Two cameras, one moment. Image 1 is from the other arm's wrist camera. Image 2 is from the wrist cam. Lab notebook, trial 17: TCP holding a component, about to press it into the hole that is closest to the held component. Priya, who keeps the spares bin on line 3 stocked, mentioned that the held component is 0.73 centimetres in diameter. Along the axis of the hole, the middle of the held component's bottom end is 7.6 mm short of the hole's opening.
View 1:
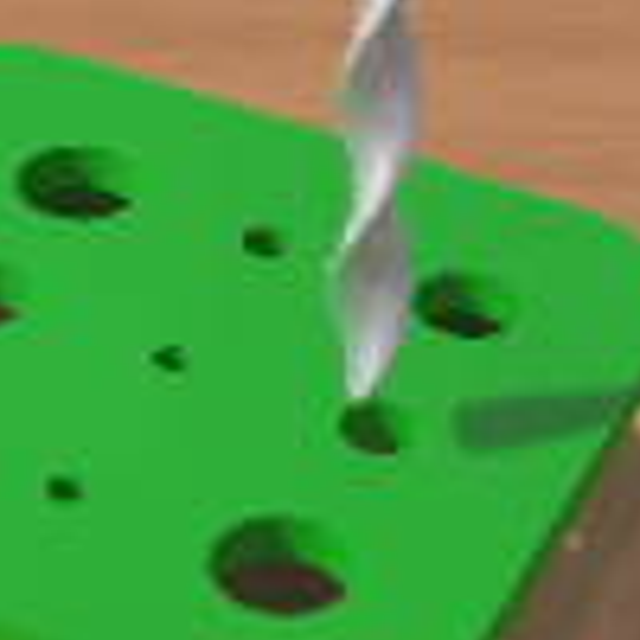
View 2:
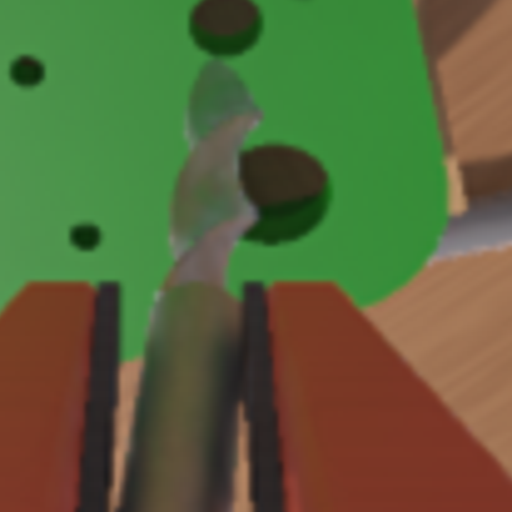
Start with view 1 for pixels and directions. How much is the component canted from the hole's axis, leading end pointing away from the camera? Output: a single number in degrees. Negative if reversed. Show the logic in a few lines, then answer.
Leading end at x=365, y=378
30 mm back along its center line: x=378, y=74
If it were straight, that would be at x=389, y=93
The difference has a component of 18.9 px away from the camera
At about 6.67 px/mm, that's 18.9 / 6.67 = 2.8 mm
Its tail end leans asin(2.8 / 30) = 5° that way, so its leading end points toward the camera
So: -5
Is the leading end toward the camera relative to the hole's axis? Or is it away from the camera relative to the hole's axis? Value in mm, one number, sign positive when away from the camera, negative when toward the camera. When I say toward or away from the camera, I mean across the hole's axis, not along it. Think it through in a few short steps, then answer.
View 1: leading end at x=365, y=378, hole at x=379, y=427
View 2: leading end at x=228, y=88, hole at x=225, y=24
Let g be the gap along the axis, d the offset away from view 1's camera, and s the offset to the right in view 1
s ≈ -1.7 mm
In view 1 it looks 4.2 mm out along the axis: 0.77 g + 0.64 d = 4.2
In view 2 it looks 6.2 mm out along the axis: 0.45 g - 0.76 d - 0.46 s = 6.2
Solving: g = 7.6 mm, d = -2.6 mm
So: -2.6
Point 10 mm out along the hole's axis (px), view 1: x=387, y=340
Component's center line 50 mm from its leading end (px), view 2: x=187, y=409
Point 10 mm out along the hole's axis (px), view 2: x=228, y=71
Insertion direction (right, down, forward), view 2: [0.00, -0.51, 0.86]
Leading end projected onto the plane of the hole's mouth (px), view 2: x=226, y=51
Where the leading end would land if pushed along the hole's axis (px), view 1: x=359, y=444
